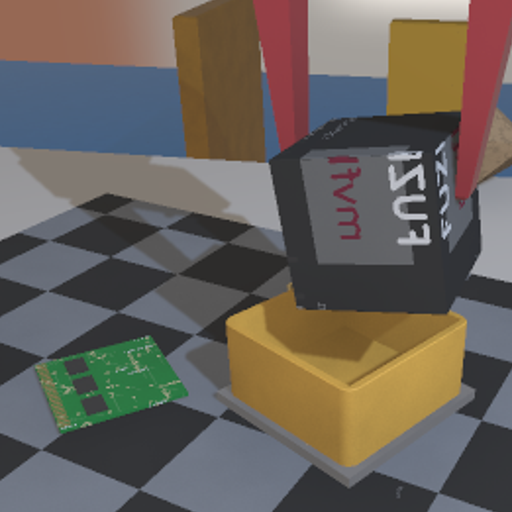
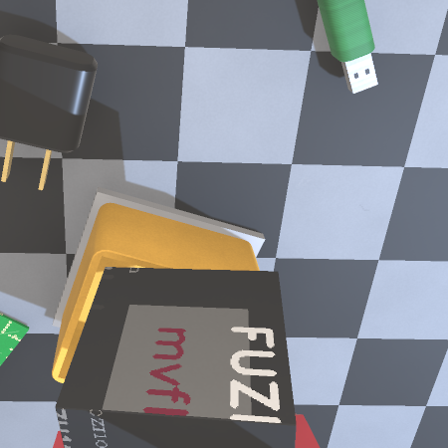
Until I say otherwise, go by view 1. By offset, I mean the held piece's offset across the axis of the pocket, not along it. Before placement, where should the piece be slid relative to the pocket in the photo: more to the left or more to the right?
It should be slid more to the left.
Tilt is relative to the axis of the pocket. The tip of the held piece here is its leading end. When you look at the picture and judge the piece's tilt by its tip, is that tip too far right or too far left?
The tip is too far right.
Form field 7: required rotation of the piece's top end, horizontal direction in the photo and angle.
Right, 9°
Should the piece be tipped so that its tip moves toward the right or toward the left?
Its tip should move toward the left.
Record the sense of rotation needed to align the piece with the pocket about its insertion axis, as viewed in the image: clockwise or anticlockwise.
clockwise
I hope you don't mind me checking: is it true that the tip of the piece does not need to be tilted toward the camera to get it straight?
Yes
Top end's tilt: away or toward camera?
away
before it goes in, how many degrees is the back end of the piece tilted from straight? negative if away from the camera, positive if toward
-3°
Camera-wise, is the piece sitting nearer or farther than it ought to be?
farther
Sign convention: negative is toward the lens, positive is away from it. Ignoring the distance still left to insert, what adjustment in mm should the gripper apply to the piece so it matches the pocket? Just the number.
-8.3
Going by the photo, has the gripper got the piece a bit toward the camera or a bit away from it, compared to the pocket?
A bit away from the camera, 8.3 mm.
